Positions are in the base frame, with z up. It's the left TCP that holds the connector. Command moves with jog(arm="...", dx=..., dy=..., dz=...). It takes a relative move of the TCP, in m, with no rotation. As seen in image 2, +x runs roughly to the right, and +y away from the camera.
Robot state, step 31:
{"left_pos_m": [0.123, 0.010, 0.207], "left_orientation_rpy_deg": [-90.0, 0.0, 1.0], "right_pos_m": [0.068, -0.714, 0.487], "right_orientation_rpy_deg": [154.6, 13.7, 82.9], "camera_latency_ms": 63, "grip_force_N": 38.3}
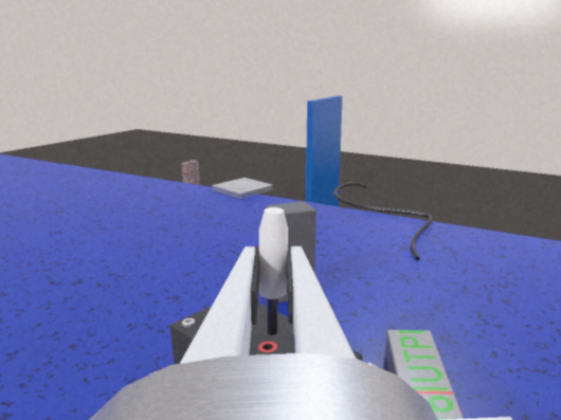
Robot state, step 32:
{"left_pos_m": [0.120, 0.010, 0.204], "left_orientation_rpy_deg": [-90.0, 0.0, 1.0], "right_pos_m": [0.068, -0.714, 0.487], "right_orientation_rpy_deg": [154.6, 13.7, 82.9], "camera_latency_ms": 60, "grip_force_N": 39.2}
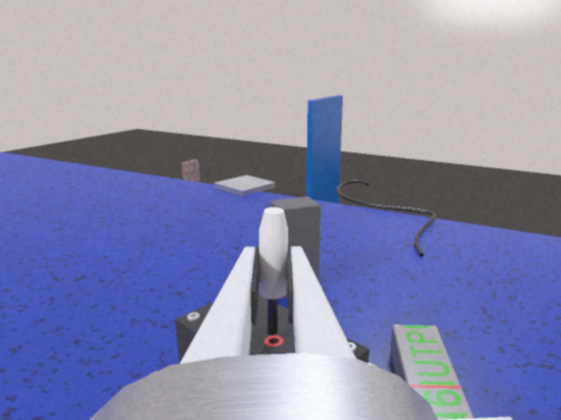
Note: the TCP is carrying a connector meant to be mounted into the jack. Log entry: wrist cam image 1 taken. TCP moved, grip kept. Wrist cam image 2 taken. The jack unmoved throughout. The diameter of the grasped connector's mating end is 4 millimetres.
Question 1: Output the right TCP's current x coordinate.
0.068
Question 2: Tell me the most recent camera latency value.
60 ms
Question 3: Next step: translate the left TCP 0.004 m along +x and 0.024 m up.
jog(arm="left", dx=0.004, dy=0.000, dz=0.024)
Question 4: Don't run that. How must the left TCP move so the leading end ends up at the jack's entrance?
jog(arm="left", dx=0.001, dy=0.000, dz=-0.003)
